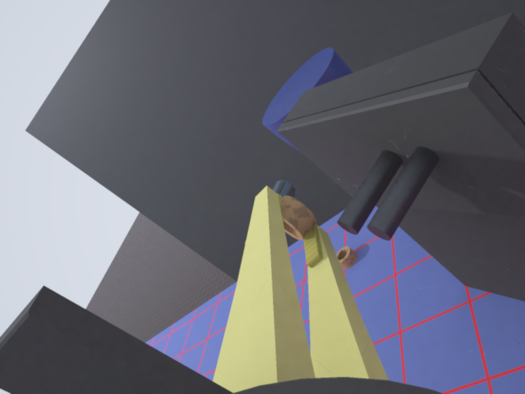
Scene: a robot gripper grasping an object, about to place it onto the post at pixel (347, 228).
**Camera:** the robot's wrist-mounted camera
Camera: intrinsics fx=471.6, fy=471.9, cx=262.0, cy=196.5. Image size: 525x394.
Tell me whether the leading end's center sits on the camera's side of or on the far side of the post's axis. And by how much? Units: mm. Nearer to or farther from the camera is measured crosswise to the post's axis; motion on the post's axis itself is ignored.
far side, 10.6 mm
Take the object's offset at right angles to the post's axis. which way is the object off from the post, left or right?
left
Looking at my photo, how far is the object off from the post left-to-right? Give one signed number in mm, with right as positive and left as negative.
-17.8 mm
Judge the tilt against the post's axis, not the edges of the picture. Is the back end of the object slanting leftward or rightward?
It slants leftward.
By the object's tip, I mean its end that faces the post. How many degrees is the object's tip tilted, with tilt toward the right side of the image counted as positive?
5.2°
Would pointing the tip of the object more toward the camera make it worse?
No
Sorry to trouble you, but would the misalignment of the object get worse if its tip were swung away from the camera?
Yes
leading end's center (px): (300, 209)
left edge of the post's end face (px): (337, 221)
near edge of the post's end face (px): (349, 225)
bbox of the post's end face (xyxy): [336, 221, 357, 234]
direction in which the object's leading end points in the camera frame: [0.63, -0.74, 0.24]
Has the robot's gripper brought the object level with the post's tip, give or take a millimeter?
yes
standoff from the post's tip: 0.9 mm
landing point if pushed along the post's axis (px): (301, 207)
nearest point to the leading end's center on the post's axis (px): (345, 230)
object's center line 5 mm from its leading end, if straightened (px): (293, 219)
